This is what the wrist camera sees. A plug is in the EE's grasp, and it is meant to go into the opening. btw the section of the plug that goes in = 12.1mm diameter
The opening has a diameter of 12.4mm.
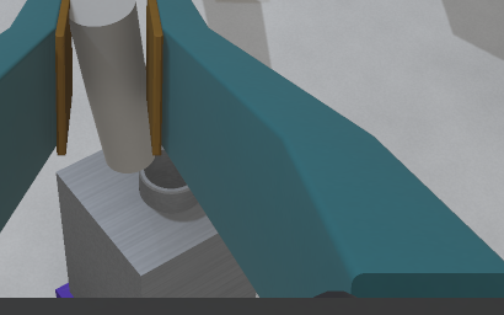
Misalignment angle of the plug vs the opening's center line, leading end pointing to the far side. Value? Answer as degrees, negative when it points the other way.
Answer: 0
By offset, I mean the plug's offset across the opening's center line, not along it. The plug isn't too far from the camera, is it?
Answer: No, it isn't.
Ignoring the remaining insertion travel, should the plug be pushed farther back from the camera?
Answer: Yes.
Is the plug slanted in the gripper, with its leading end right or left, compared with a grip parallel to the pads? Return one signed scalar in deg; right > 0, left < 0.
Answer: 9
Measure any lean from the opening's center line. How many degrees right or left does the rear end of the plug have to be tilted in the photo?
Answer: 6° right.
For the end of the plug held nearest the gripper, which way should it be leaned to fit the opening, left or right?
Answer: right
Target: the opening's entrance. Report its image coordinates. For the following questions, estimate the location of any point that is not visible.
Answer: [171, 168]
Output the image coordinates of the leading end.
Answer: [130, 154]
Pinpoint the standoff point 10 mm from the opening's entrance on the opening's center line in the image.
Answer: [170, 137]
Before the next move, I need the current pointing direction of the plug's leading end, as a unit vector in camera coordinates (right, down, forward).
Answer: [0.15, 0.76, 0.63]
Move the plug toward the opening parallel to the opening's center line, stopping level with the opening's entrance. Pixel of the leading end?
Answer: [133, 216]
